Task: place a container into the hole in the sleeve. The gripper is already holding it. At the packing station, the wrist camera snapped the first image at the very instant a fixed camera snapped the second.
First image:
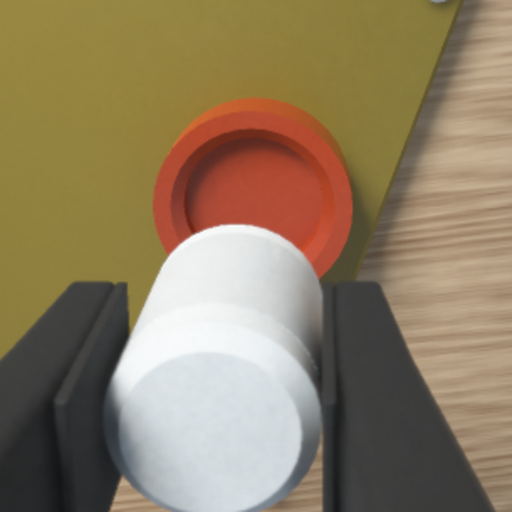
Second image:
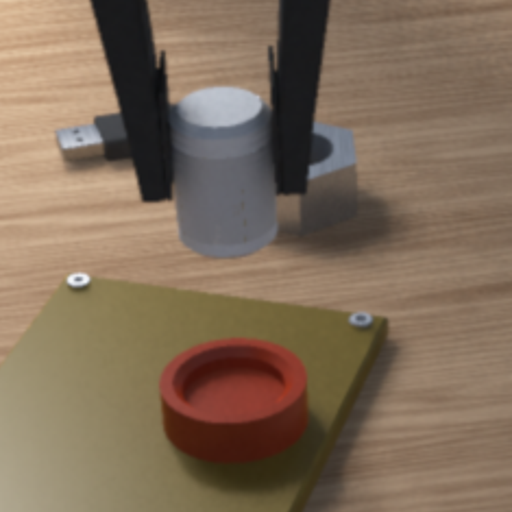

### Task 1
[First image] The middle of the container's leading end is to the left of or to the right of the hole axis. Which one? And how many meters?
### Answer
Right, 0.0010 m
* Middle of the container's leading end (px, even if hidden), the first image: (239, 298)
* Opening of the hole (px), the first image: (252, 208)
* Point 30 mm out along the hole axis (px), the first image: (237, 275)
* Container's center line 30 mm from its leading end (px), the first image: (213, 419)
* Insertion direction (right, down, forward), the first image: [0.00, -0.23, 0.97]
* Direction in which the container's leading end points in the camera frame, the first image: [0.00, -0.24, 0.97]
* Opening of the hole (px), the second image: (233, 379)
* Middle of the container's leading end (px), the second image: (228, 238)
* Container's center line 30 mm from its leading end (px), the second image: (220, 118)
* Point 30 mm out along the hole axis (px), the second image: (226, 269)
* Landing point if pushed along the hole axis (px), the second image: (237, 379)
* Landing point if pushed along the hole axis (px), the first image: (258, 209)
